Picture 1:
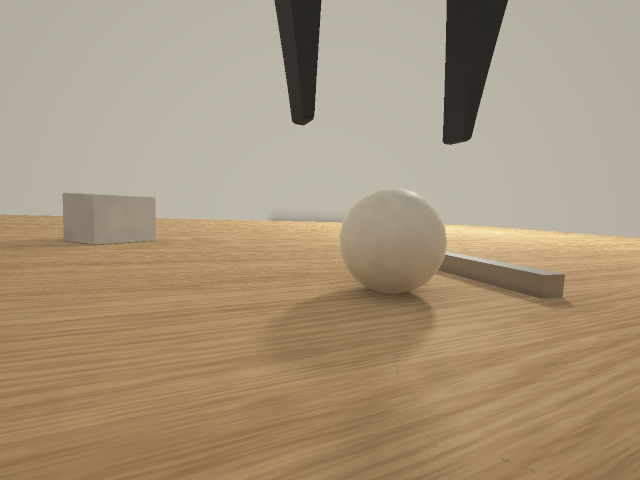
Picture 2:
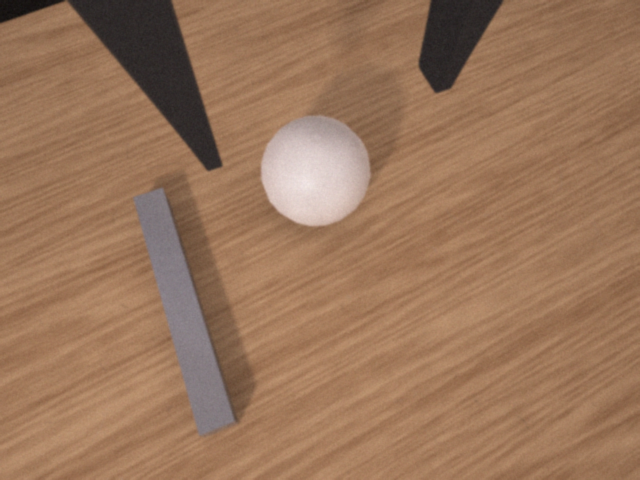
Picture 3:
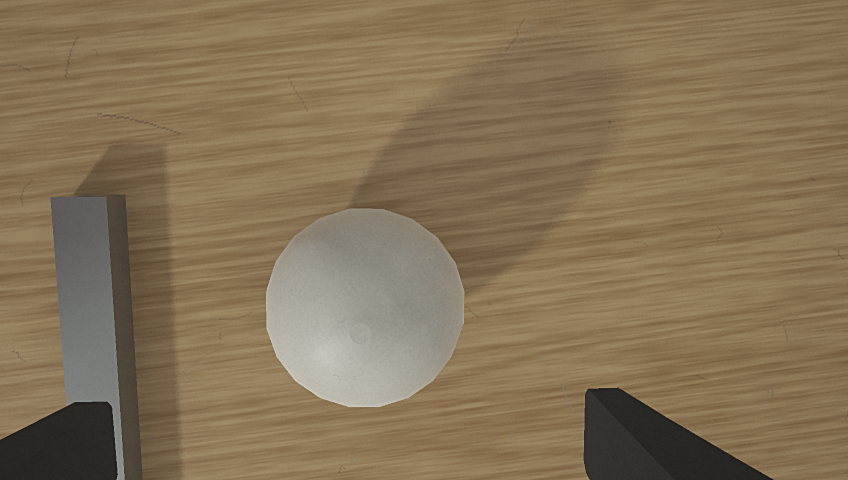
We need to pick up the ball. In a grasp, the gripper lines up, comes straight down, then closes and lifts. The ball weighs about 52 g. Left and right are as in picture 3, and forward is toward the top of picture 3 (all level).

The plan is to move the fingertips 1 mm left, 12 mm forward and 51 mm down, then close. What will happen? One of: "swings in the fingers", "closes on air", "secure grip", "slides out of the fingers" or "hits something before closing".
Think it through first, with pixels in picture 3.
Open fingertips: (192, 314) and (527, 306)
Their height above the table: 34 mm
Way in: clear.
The fingers overlap it by 21 mm from their tips.
Width at the pads: 52 mm
Once gripped, the pads press on it about 10° from head-on.
Weight: about 52 g
Center of mass: (366, 305), 0 mm horizontally from the middle of where it's gripped
The pads can hold that.
Answer: secure grip

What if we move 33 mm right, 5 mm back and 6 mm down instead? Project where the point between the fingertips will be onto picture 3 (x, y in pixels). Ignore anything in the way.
(515, 443)

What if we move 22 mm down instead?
(359, 391)

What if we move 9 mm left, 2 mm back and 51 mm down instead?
(332, 360)

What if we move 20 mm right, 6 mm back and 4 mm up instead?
(458, 472)
